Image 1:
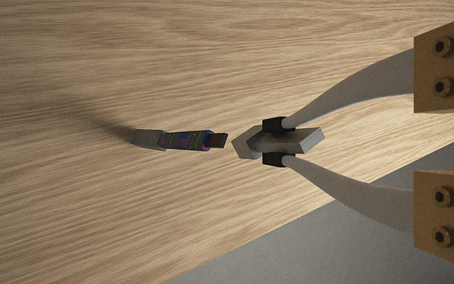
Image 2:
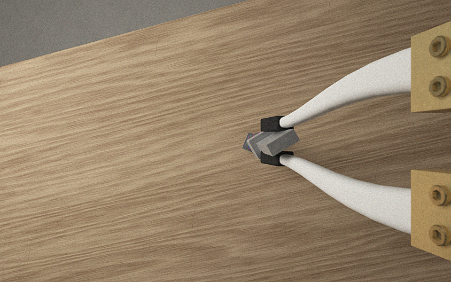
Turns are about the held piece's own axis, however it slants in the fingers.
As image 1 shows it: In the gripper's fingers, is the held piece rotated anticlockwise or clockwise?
Anticlockwise
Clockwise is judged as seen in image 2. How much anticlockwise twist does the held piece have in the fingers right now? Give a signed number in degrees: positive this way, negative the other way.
31
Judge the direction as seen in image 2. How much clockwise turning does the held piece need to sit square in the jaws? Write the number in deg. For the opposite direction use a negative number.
31
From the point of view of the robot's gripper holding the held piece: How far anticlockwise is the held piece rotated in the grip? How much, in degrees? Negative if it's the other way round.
31
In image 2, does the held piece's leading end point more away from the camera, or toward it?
Away
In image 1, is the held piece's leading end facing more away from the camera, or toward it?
Away
